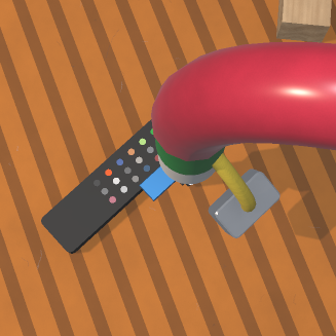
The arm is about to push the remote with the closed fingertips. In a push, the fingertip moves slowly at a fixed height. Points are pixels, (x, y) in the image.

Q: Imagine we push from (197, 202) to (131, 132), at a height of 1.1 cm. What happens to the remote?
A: It slides, and turns counterclockwise by about 35° (seen from above).
